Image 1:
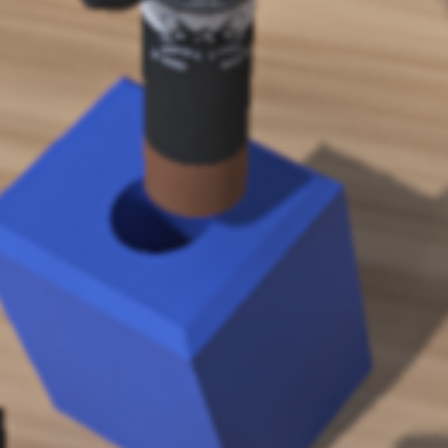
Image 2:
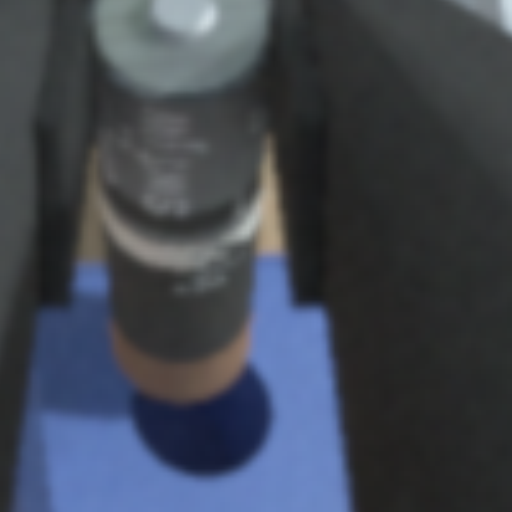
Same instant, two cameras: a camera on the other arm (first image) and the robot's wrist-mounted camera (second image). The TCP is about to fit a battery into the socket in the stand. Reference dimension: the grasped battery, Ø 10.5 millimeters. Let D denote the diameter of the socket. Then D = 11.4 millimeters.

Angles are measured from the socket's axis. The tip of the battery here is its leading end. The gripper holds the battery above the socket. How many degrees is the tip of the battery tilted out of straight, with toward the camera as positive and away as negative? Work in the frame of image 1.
+3°
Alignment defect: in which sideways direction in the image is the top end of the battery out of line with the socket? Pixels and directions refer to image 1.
Right
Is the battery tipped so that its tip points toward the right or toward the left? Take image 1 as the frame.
Its tip points toward the left.
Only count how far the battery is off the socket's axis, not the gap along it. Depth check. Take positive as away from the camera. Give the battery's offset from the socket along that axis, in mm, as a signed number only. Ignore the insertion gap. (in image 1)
-2
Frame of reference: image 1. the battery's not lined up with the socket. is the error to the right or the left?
to the right
